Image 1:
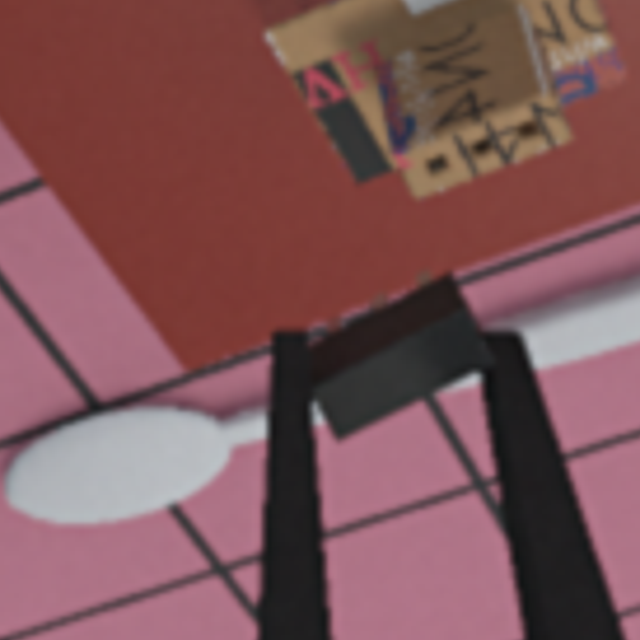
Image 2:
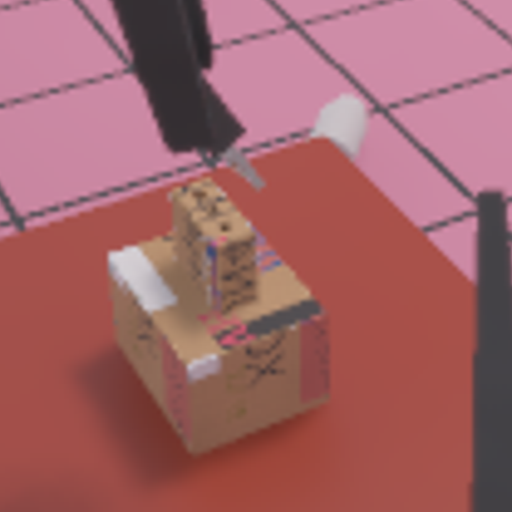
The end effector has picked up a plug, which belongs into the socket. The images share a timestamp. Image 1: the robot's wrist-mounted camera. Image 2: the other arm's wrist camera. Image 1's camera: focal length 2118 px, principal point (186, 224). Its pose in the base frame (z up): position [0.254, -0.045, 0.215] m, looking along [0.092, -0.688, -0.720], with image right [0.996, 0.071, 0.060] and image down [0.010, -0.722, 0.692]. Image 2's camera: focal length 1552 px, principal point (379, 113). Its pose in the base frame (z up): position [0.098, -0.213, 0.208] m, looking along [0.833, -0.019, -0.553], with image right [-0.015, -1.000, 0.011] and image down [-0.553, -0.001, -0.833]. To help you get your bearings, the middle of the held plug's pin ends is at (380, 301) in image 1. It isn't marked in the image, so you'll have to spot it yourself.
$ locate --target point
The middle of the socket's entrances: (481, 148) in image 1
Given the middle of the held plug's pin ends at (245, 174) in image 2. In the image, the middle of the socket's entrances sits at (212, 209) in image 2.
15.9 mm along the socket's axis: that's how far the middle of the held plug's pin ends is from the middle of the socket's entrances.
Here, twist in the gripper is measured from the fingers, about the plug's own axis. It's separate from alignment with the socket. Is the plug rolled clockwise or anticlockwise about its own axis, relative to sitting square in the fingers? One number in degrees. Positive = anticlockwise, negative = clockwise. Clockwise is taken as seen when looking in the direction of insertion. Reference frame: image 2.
29
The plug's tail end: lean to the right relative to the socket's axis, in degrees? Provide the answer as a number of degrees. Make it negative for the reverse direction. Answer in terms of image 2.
-29
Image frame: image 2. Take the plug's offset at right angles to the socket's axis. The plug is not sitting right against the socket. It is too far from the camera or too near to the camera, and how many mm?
Too near to the camera, by 12.4 mm.
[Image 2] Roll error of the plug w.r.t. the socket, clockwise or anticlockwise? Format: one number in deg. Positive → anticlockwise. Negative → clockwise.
2
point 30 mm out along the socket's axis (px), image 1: (532, 359)
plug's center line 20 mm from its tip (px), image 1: (398, 366)
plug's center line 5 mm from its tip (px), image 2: (228, 152)
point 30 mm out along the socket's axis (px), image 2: (203, 56)
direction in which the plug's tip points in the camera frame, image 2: [0.46, 0.68, 0.57]
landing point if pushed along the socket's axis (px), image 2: (248, 254)
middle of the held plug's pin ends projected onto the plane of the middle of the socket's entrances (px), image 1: (362, 194)
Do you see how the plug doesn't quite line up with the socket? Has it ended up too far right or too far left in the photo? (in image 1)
It's ended up too far left.
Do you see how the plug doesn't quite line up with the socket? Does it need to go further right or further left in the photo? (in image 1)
It needs to go further right.
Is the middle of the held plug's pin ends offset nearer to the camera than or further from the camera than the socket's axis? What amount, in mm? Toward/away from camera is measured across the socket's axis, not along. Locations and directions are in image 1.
further, 3.0 mm
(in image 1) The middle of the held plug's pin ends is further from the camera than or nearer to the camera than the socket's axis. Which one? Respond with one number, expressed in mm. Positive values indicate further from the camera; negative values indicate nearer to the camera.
3.0
